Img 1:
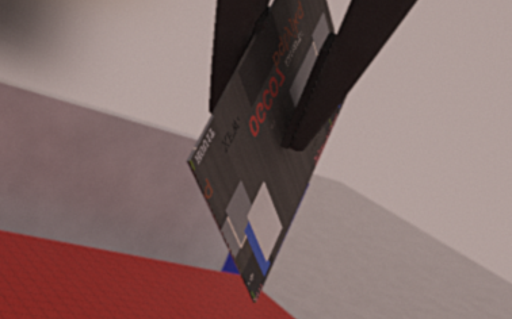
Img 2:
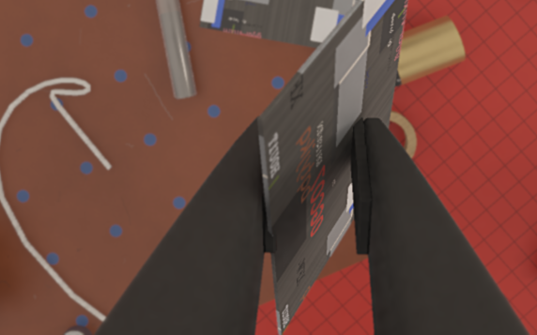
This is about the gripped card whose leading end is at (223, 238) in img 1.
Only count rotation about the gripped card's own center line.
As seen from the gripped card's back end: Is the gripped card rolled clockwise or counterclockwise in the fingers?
Clockwise

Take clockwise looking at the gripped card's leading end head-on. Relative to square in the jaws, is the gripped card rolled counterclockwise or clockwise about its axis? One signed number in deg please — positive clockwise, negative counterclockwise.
-30

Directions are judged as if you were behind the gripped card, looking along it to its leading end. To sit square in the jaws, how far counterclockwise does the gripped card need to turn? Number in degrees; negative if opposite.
+30
